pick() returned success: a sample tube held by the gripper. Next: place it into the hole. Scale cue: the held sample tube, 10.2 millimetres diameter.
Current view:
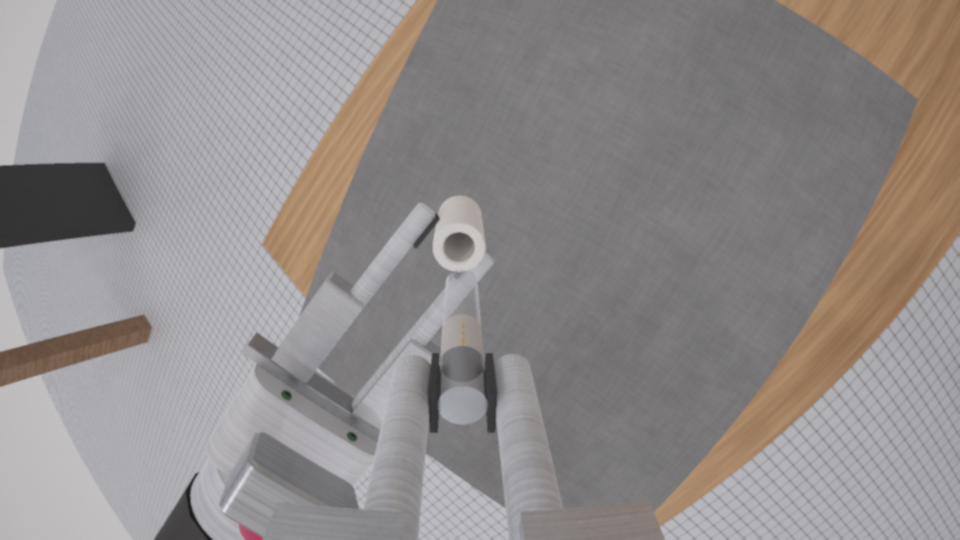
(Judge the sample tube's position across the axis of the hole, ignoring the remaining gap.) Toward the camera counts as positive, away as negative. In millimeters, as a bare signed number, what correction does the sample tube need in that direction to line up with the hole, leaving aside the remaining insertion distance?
2.7

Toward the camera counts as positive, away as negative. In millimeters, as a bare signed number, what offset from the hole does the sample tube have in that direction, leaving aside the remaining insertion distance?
-2.7

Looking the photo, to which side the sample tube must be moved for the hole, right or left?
Left
